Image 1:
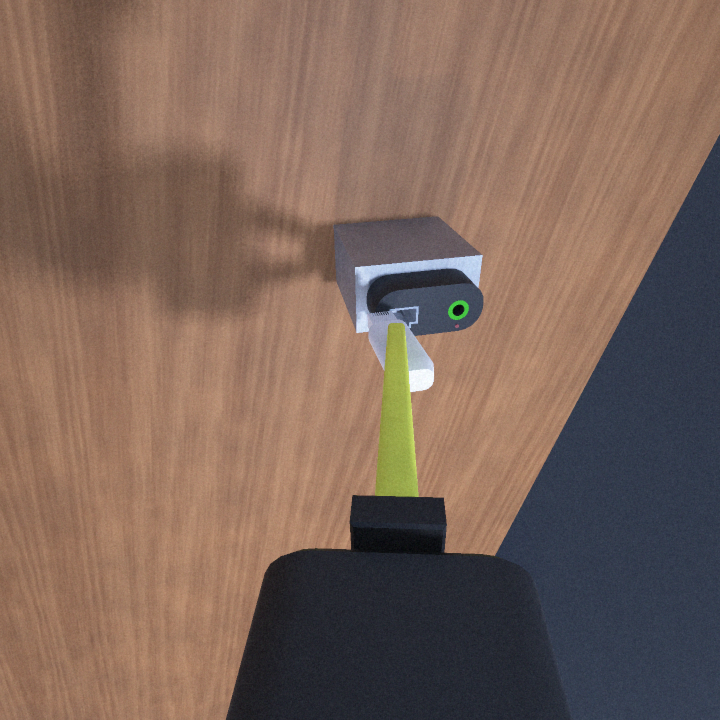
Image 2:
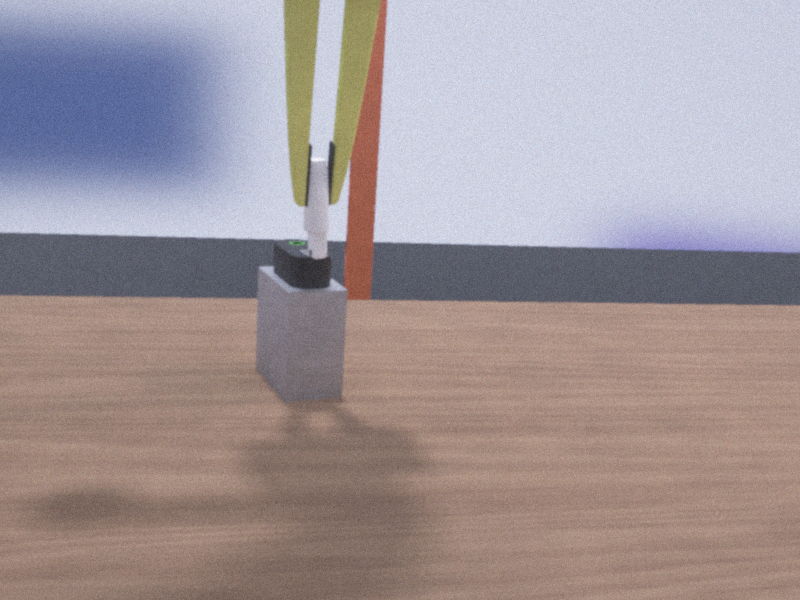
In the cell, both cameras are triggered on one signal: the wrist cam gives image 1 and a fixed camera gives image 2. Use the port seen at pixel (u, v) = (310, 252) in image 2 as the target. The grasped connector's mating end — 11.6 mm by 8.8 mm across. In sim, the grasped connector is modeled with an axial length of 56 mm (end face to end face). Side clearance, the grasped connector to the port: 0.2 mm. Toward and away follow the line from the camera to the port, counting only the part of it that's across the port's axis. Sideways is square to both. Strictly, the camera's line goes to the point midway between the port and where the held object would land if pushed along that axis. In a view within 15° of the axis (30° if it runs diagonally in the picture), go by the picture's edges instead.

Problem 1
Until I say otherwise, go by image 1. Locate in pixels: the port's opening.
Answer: [403, 316]

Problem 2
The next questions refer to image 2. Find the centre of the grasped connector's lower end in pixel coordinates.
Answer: [316, 256]

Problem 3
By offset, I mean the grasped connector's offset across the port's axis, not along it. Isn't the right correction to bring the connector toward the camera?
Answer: No

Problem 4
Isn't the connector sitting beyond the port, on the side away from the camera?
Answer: No

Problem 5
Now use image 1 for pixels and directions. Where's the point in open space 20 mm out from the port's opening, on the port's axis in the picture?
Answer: [416, 337]

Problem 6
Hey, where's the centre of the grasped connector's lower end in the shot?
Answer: [379, 318]

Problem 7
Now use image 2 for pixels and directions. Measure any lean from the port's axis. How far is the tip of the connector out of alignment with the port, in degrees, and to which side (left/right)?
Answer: 3.2 degrees, right

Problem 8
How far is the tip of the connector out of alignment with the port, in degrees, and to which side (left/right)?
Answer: 3.2 degrees, right

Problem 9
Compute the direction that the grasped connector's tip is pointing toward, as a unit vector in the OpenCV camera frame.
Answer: [-0.01, 0.96, 0.26]

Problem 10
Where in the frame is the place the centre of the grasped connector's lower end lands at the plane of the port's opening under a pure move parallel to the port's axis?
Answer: [316, 257]

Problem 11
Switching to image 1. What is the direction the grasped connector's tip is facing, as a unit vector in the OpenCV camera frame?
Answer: [-0.21, -0.49, 0.85]

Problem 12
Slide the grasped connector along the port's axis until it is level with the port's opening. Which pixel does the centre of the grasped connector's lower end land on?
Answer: [379, 318]
